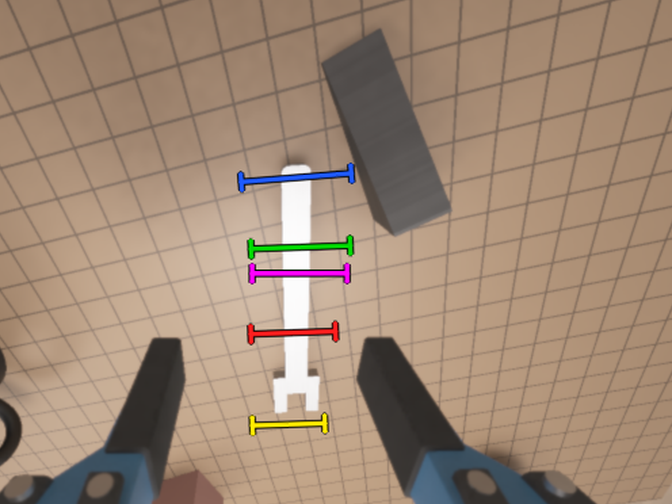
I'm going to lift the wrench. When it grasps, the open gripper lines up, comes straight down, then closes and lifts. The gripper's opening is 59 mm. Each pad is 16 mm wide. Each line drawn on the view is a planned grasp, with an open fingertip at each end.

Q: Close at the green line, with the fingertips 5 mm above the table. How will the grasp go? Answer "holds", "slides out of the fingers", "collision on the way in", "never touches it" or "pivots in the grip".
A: holds
